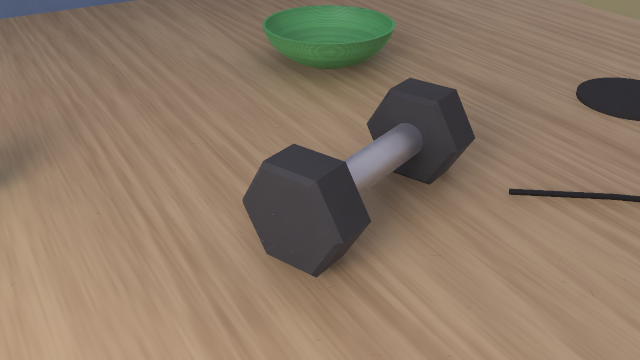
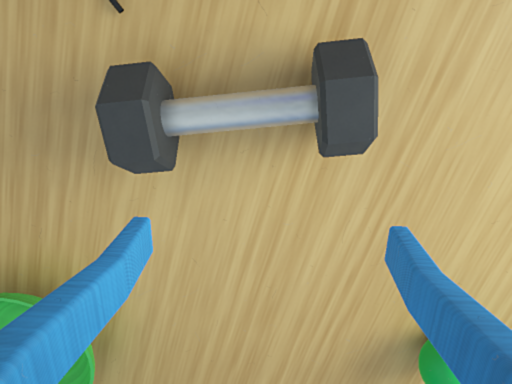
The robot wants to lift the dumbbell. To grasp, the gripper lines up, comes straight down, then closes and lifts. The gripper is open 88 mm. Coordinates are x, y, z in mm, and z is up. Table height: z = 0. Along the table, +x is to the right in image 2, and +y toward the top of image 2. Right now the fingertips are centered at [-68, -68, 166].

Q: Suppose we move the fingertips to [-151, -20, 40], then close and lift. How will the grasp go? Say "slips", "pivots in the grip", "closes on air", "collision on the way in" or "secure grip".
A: slips

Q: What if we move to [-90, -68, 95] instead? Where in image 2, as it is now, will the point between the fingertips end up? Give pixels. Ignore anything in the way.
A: [229, 173]

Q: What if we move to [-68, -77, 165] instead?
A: [267, 260]

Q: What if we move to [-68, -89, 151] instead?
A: [268, 266]

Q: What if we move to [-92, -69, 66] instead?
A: [231, 160]

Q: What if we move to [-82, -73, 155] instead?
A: [233, 238]

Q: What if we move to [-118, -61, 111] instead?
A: [170, 172]
